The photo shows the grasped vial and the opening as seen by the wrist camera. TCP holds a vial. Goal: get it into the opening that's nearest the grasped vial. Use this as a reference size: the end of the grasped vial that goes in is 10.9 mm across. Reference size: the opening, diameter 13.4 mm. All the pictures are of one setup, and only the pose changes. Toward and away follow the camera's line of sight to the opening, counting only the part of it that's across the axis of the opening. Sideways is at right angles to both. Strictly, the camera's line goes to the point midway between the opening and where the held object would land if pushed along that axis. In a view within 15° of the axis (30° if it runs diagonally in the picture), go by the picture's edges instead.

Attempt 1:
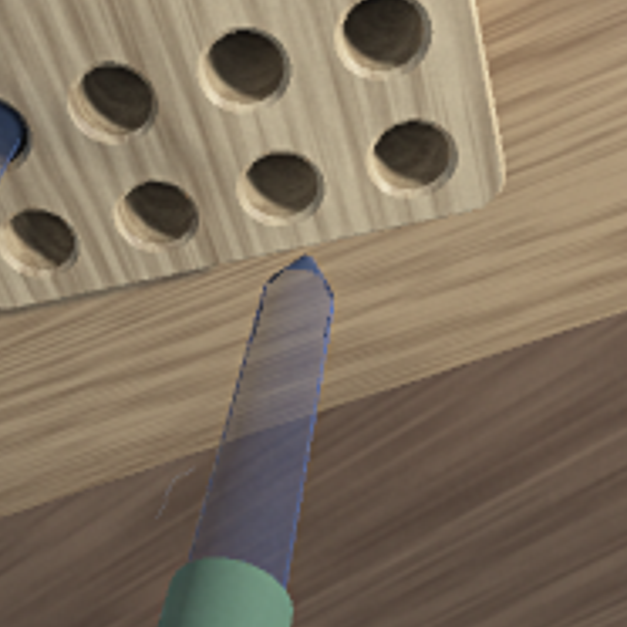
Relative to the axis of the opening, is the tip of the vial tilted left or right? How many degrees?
Right, 8 deg

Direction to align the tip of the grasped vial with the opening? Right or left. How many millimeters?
Left, 4 mm

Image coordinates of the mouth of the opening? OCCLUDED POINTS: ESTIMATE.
[280, 188]

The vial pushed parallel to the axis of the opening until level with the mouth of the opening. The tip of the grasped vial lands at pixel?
[305, 190]

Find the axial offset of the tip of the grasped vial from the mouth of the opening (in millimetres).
23 mm

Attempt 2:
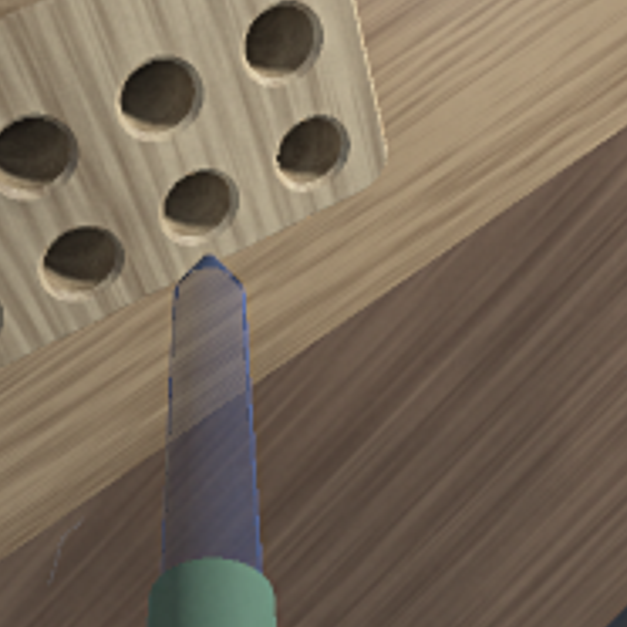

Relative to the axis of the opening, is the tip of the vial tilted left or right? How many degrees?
Right, 18 deg

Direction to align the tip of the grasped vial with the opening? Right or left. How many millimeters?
Right, 4 mm

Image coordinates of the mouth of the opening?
[199, 207]

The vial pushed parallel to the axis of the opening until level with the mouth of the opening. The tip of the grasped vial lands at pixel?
[163, 196]

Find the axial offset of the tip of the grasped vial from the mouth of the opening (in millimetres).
23 mm

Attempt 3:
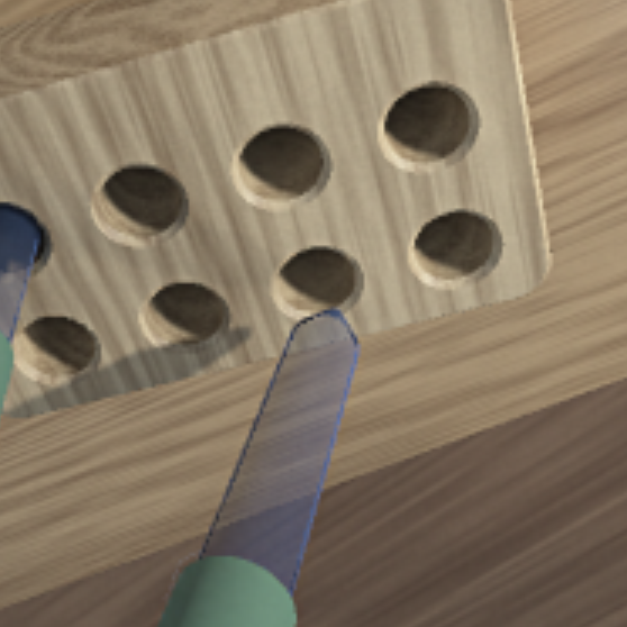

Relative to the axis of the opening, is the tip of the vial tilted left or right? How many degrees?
Right, 15 deg

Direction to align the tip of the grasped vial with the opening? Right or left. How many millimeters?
Left, 2 mm

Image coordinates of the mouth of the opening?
[317, 285]

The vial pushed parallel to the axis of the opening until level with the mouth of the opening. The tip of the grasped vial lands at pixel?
[328, 285]

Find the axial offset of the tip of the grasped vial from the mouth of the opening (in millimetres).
8 mm

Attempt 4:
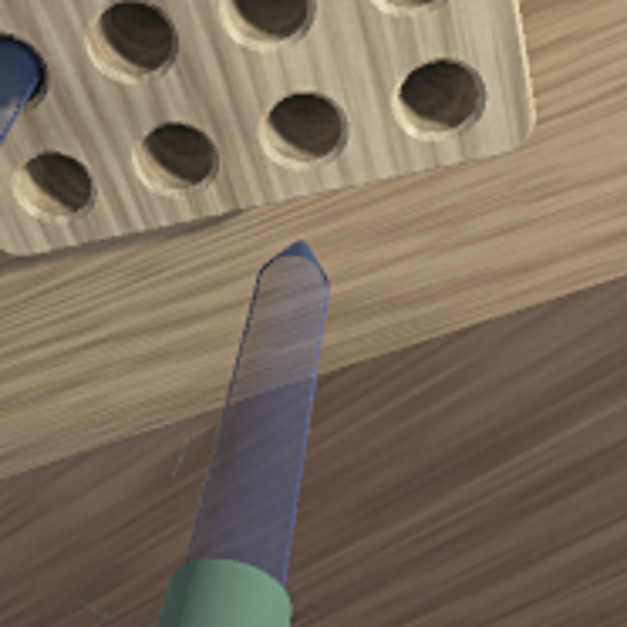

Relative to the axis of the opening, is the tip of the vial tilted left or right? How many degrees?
Right, 6 deg

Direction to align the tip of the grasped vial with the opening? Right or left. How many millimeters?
0 mm

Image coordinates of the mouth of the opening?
[303, 131]

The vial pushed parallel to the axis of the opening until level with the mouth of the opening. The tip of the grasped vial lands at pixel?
[301, 169]

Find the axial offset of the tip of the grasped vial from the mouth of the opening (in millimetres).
24 mm
